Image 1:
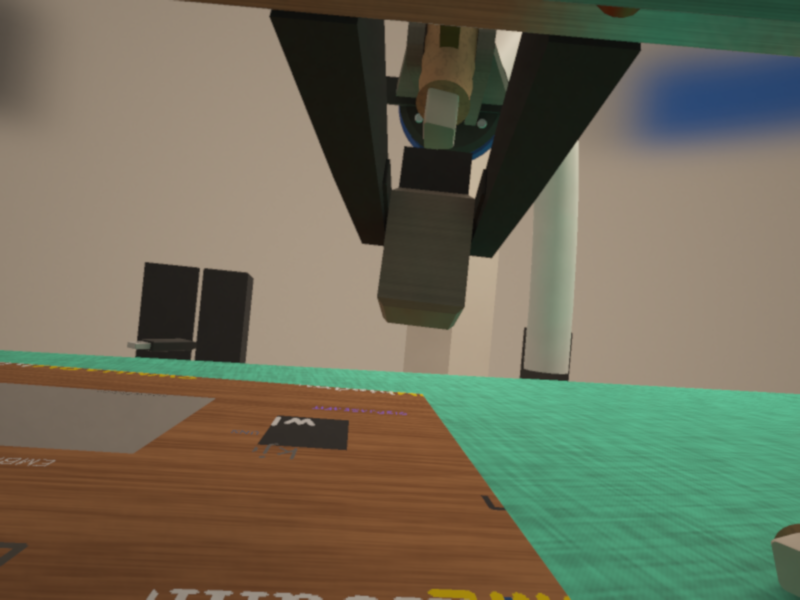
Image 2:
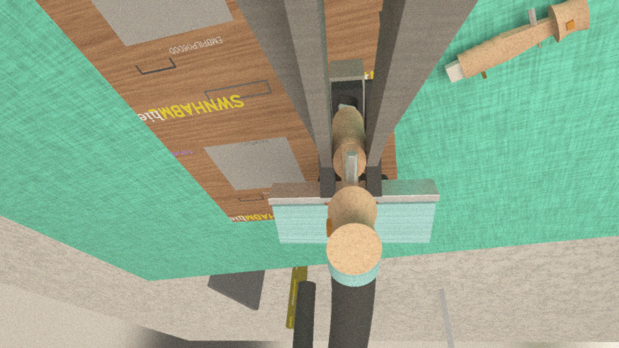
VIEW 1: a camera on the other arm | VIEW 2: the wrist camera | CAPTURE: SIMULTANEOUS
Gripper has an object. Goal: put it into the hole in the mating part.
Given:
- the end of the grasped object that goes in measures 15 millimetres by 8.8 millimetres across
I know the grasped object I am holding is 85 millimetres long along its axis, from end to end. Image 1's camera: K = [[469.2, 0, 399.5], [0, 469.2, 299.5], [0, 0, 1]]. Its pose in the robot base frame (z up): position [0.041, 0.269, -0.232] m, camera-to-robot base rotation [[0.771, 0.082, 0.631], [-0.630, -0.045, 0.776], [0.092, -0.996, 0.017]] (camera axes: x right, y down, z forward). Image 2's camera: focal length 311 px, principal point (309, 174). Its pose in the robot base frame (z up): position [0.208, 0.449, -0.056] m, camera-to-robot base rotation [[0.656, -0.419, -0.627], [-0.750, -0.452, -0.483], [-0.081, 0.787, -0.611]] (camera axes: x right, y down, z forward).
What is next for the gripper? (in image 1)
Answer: Twist the object 2 deg counterclockwise, as seen from its tail end. Move the object 2.6 mm towards the camera. Then push it straight in.
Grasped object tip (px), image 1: (438, 137)
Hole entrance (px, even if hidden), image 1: (435, 172)
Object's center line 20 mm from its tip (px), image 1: (446, 76)
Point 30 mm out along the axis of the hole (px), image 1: (446, 77)
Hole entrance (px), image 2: (347, 108)
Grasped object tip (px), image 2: (347, 115)
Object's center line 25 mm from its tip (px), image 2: (348, 143)
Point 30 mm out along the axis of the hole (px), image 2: (348, 138)
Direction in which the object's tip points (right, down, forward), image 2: [0.06, -0.66, 0.75]
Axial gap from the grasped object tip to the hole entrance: 12.1 mm
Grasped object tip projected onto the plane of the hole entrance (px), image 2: (346, 104)
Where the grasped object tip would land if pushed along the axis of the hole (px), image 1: (434, 176)
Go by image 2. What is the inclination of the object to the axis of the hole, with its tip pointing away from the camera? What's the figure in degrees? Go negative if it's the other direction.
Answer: -1
